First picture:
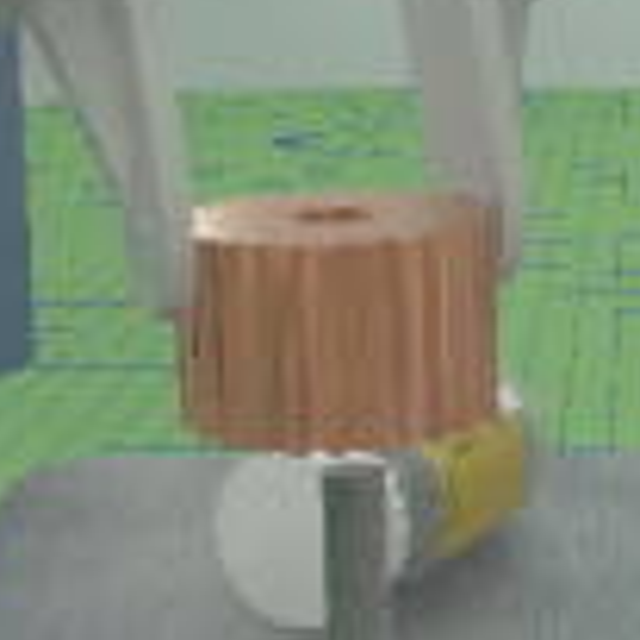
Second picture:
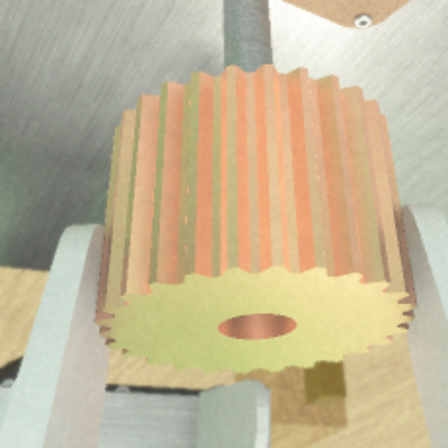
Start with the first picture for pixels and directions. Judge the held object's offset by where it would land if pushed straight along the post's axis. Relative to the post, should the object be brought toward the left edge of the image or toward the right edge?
It should be brought toward the right edge.

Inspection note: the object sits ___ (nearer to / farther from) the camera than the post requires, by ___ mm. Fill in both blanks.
Farther from, 3.2 mm

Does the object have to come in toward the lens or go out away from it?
in
